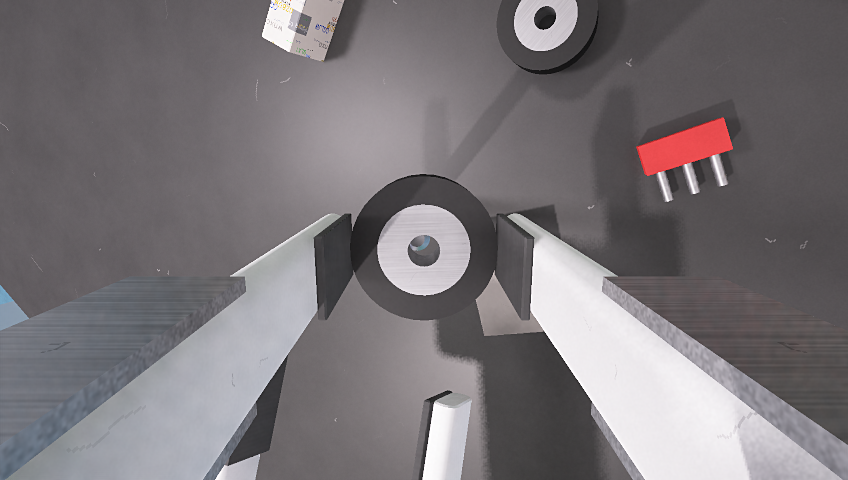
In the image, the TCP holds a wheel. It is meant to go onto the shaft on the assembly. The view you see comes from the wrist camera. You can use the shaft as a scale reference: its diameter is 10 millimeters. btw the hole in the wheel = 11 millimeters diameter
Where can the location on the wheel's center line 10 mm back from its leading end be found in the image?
[423, 247]
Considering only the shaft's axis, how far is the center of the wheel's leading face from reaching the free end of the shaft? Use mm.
Hard to tell from nearly end-on: about 0 to 9 mm. A look from the side would settle it.
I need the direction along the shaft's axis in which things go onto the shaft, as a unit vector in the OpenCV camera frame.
[0.04, -0.20, 0.98]
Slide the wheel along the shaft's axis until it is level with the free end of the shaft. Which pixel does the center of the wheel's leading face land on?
[424, 239]
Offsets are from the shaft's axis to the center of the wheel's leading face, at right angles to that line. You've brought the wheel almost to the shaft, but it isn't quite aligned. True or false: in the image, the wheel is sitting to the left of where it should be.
False
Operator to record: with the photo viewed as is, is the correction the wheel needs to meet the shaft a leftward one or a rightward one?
Leftward
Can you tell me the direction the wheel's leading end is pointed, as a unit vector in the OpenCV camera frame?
[0.00, -0.20, 0.98]
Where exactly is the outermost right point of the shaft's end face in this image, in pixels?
[424, 239]
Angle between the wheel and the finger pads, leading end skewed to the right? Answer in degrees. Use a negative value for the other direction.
0.0
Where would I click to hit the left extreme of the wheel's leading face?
[357, 241]
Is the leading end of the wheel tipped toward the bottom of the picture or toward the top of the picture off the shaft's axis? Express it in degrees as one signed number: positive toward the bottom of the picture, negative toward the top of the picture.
0.2
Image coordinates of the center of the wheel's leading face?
[423, 241]
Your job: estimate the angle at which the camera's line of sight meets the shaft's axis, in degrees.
12.1°
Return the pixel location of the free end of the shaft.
[416, 239]
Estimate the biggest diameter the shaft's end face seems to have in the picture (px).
16 px
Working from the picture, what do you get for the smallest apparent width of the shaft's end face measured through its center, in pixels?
15 px
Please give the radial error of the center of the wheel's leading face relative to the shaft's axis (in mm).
3 mm
